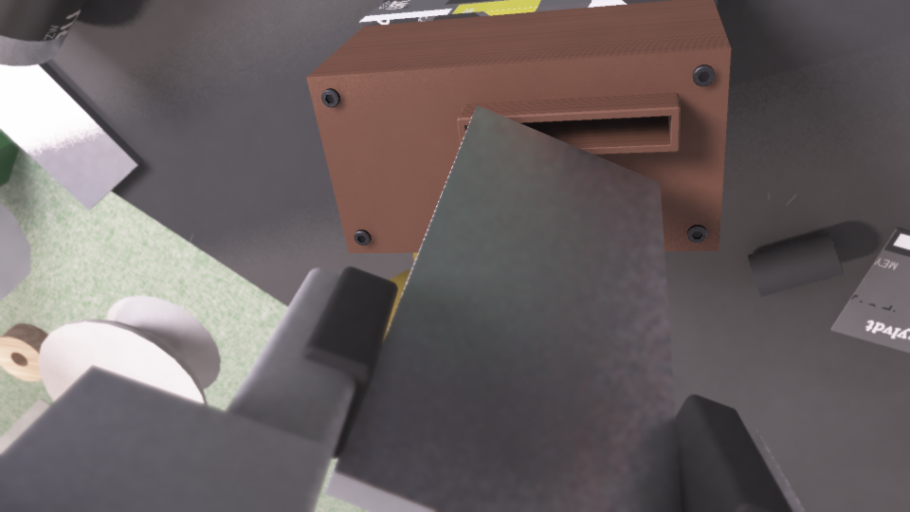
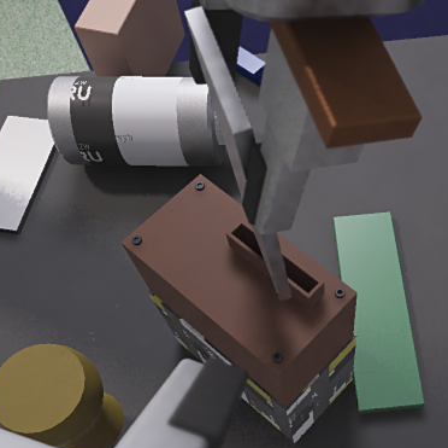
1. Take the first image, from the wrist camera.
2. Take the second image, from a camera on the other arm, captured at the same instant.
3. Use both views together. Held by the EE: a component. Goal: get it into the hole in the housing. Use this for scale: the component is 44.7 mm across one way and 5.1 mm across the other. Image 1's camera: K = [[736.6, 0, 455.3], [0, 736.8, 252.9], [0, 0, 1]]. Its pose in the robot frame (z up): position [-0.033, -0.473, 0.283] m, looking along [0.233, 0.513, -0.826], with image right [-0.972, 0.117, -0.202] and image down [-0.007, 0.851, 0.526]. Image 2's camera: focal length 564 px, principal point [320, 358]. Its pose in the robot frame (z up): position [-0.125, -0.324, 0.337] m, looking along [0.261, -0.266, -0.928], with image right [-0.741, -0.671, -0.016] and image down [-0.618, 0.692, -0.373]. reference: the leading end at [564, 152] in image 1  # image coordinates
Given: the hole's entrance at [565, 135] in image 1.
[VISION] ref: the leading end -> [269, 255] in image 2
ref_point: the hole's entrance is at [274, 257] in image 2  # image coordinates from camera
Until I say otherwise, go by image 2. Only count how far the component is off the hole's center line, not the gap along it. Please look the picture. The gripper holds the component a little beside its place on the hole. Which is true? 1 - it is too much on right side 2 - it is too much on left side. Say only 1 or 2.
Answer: 2
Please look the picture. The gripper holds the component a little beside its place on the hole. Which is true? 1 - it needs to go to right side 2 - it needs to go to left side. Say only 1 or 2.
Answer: 1
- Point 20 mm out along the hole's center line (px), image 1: [558, 173]
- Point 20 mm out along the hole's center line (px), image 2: [269, 230]
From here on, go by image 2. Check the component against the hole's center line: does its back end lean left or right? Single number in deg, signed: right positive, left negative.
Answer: -3
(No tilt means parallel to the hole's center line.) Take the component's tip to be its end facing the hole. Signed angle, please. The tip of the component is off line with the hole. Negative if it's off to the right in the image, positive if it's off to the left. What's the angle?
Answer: -3°
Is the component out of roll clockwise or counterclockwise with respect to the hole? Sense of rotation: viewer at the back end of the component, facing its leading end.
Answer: Clockwise
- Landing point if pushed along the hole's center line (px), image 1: [565, 145]
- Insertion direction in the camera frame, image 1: [0.20, -0.53, 0.83]
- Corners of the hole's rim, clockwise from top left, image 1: [465, 126], [671, 116], [670, 145], [468, 152]
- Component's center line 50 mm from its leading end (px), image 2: [249, 183]
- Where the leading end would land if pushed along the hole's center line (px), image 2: [270, 261]
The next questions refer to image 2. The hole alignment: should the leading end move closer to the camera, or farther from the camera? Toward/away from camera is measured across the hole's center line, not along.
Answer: Farther
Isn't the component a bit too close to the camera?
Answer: Yes
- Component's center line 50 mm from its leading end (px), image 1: [544, 289]
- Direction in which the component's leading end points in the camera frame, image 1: [0.19, -0.58, 0.79]
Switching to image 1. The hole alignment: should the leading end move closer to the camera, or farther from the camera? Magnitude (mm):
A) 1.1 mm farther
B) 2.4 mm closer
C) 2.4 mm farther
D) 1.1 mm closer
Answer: B
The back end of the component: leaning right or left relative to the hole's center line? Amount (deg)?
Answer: Right, 1 degree
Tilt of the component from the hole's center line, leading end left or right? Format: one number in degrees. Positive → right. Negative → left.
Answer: -1
